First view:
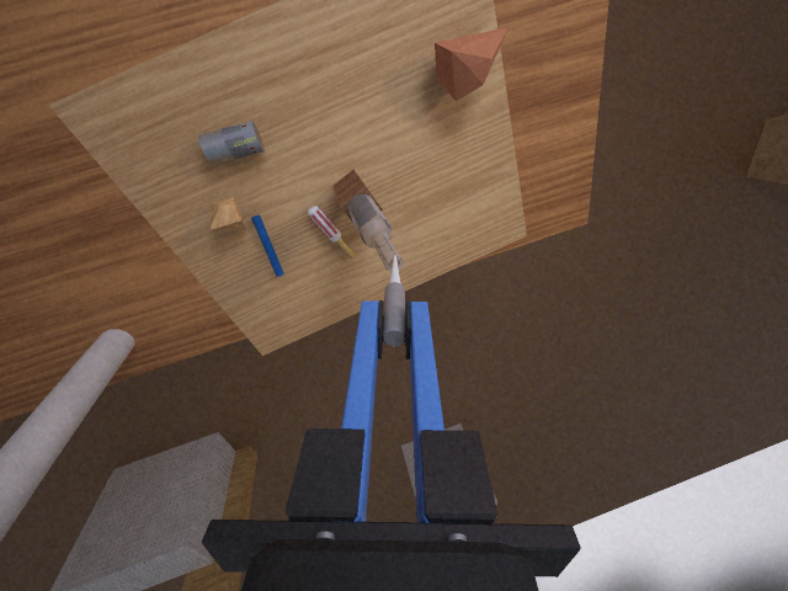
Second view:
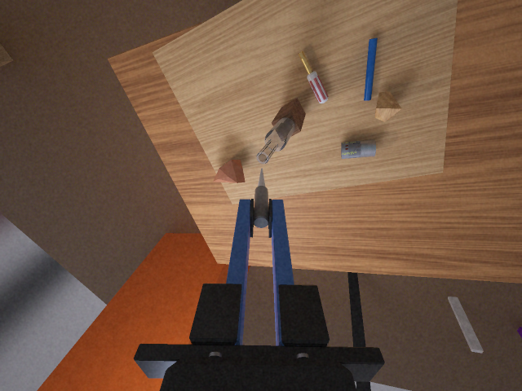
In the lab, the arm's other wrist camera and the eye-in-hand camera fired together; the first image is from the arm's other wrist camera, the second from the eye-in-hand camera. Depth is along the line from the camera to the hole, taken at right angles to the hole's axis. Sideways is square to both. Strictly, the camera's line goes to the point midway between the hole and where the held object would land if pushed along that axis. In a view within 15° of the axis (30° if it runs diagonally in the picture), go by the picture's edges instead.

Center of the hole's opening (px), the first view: [394, 264]
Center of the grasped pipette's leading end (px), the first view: [395, 256]
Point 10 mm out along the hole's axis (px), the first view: [397, 270]
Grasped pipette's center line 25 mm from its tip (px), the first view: [394, 272]
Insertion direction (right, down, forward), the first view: [-0.27, -0.55, 0.79]
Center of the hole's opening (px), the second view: [262, 158]
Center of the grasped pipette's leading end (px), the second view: [261, 168]
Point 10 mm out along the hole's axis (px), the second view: [260, 161]
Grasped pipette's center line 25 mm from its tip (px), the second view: [261, 179]
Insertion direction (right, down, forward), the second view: [0.29, -0.52, 0.80]
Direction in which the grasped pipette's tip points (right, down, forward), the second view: [0.01, -0.56, 0.83]
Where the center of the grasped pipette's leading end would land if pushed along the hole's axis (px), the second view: [263, 166]
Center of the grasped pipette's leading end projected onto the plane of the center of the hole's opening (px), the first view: [392, 252]

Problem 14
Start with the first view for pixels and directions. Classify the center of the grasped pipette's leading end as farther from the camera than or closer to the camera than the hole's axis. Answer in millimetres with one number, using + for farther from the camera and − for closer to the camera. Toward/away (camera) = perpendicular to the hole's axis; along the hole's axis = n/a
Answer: -9.8

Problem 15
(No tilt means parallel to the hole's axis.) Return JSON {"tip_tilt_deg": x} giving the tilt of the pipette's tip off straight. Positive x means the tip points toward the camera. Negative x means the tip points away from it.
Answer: {"tip_tilt_deg": -8}

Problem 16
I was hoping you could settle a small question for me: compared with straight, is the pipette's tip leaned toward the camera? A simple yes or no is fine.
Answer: No

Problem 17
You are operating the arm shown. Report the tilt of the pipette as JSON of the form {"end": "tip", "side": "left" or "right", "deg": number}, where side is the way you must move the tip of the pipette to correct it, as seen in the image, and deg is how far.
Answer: {"end": "tip", "side": "left", "deg": 14}

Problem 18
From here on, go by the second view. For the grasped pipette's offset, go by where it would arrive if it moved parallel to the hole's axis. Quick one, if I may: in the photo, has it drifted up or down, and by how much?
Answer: Down, 10.4 mm

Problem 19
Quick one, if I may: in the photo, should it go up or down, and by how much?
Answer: Up, 10.4 mm
